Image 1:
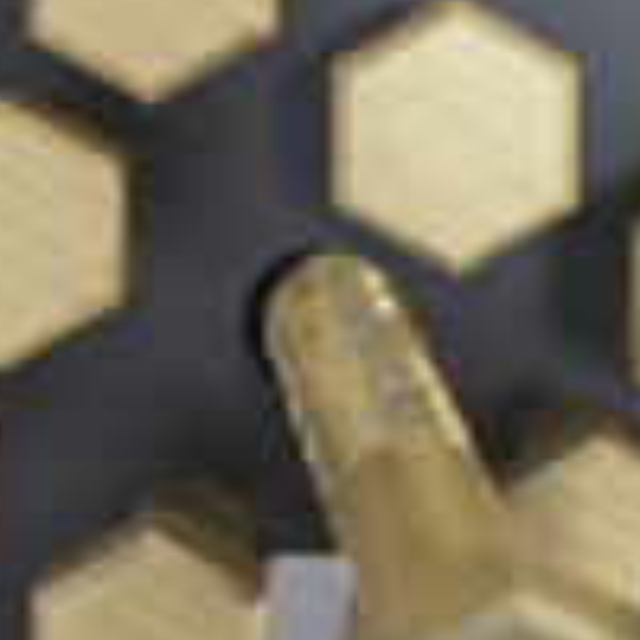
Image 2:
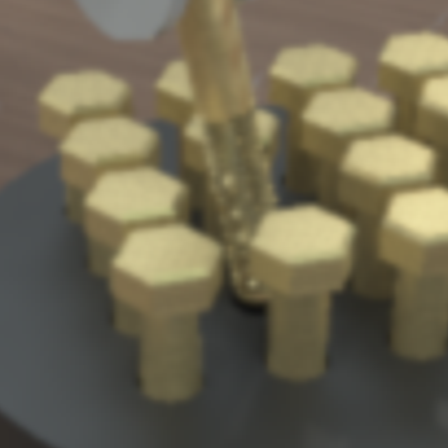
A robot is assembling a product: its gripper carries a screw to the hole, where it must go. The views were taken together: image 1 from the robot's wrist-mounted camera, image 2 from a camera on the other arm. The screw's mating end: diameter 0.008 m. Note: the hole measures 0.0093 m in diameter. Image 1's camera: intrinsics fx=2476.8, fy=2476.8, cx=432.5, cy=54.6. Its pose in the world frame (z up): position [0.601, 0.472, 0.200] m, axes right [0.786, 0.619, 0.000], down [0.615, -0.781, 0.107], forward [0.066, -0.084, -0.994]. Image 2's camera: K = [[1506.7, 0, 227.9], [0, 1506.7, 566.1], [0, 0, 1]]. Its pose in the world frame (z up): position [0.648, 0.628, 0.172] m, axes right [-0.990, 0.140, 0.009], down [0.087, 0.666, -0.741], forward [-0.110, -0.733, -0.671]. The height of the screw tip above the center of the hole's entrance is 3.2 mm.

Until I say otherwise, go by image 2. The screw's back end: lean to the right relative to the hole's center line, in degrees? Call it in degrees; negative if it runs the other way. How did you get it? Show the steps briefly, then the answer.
Tip at [263, 286]
30 mm back along its center line: [222, 95]
If it were straight, that would be at [269, 86]
The difference has a component of 46.1 px to the left
At about 7.69 px/mm, that's 46.1 / 7.69 = 6.0 mm
Its back end leans asin(6.0 / 30) = 12° that way, so its tip points to the right
=> -12

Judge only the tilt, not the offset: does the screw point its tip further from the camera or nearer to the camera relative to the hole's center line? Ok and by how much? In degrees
Further, 3 deg

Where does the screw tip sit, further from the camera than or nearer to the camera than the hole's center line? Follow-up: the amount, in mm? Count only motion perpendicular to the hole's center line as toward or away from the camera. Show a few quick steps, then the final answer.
Image 2: tip at [263, 286], hole at [261, 299]
Image 1: tip at [332, 316], hole at [317, 323]
Let g be the gap along the axis, d the offset away from image 2's camera, and s the offset to the right in image 2
s ≈ 0.2 mm
In image 2 it looks 1.9 mm out along the axis: 0.85 g + 0.53 d = 1.9
In image 1 it looks -0.6 mm out along the axis: 0.22 g + 0.79 d - 0.57 s = -0.6
Solving: g = 3.2 mm, d = -1.5 mm
=> Nearer, 1.5 mm
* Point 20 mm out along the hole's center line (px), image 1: [300, 406]
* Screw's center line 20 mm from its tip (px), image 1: [384, 442]
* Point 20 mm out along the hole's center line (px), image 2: [265, 173]
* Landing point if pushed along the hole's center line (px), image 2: [262, 305]
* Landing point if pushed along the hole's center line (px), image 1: [334, 305]

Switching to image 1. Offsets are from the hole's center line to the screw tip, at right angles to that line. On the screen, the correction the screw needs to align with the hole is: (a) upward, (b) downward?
(b) downward

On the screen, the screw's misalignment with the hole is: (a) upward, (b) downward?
(a) upward
